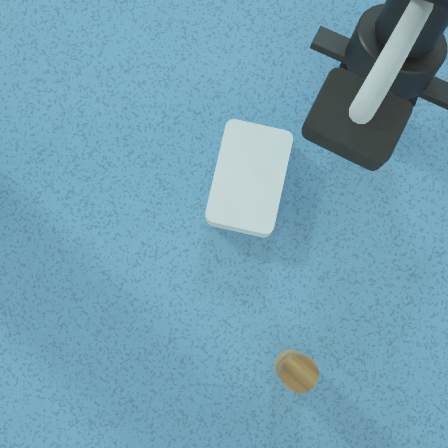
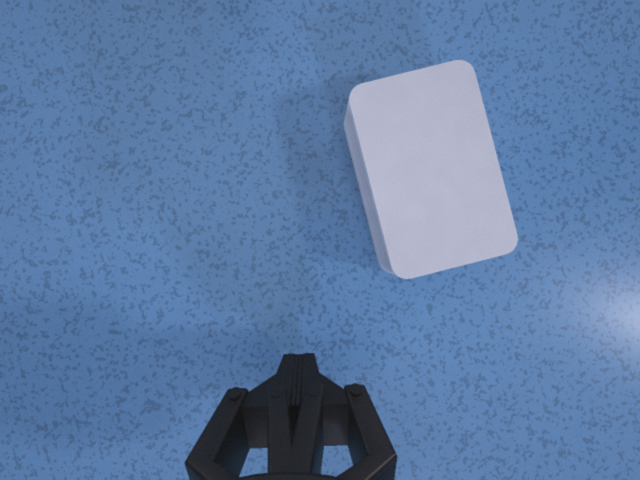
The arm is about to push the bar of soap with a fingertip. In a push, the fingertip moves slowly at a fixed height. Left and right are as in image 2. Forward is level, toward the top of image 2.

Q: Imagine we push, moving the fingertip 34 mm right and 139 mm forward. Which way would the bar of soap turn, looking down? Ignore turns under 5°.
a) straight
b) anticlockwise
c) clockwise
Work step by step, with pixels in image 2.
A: The push goes from (300, 372) to (374, 64).
In image 2, it goes mostly up.
The center of mass is at (422, 176).
The push's line passes left of the center of mass.
Pushing up, left of the center of mass, turns it clockwise.
Answer: c

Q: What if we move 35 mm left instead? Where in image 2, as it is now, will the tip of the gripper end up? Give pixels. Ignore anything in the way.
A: (222, 373)

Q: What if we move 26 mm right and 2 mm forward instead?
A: (357, 367)
